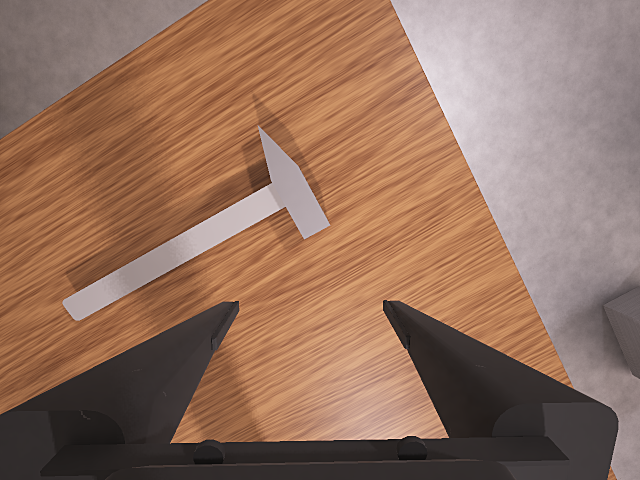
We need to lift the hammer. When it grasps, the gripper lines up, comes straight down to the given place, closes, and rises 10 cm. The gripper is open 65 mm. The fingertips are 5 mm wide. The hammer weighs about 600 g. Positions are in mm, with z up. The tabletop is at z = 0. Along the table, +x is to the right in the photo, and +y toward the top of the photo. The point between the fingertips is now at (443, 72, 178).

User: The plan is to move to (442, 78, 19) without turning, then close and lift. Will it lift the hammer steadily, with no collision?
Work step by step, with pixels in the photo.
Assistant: Open fingertips: (276, 234) and (344, 234)
Their height above the table: 19 mm
Way in: clear.
The fingers overlap it by 9 mm from their tips.
They meet a corner or a slope.
That's too steep for friction to hold.
Answer: No
